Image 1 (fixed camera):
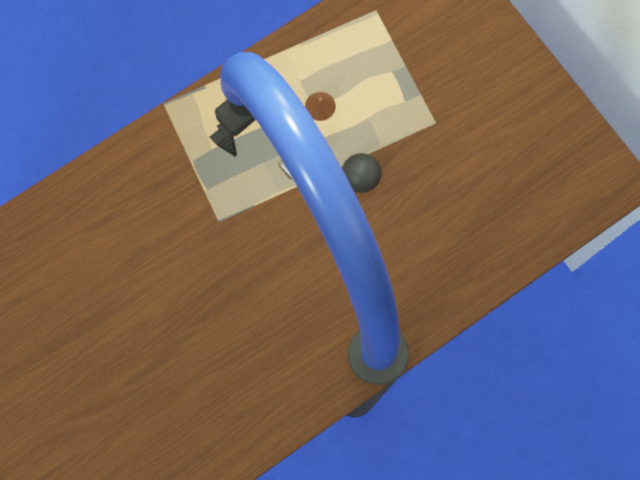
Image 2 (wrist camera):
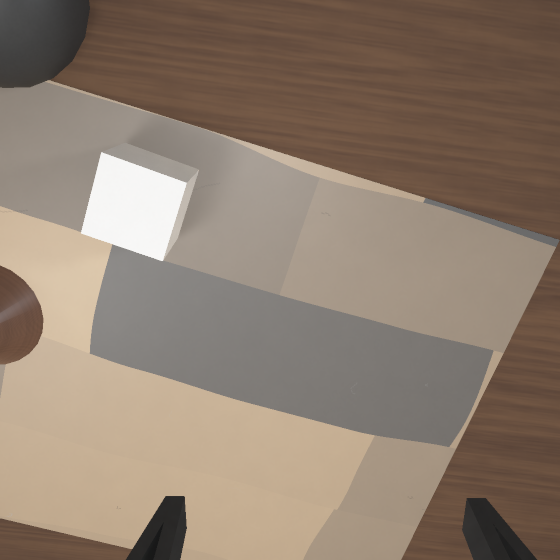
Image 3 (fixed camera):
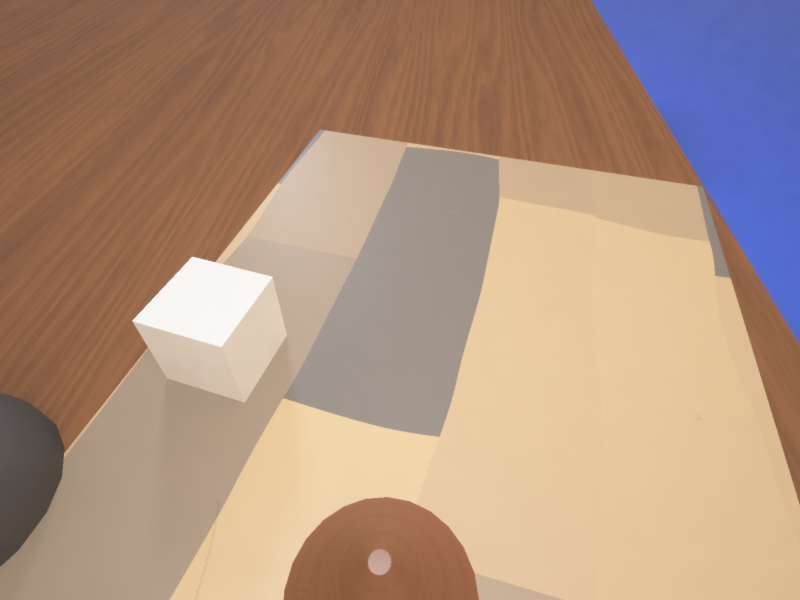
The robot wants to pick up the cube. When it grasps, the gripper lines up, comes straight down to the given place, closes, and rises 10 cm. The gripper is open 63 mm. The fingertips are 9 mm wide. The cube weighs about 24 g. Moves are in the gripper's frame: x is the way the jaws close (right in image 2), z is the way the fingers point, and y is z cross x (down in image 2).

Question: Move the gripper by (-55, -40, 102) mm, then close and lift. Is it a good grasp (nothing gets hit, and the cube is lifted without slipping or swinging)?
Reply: Yes

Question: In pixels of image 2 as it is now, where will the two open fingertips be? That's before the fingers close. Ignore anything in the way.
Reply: (78, 226) and (245, 227)

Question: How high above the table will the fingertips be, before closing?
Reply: 17 mm

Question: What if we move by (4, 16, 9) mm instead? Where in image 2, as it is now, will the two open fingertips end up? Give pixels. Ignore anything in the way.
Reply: (210, 536) and (461, 538)

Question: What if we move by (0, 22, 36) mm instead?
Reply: (209, 483) and (418, 484)
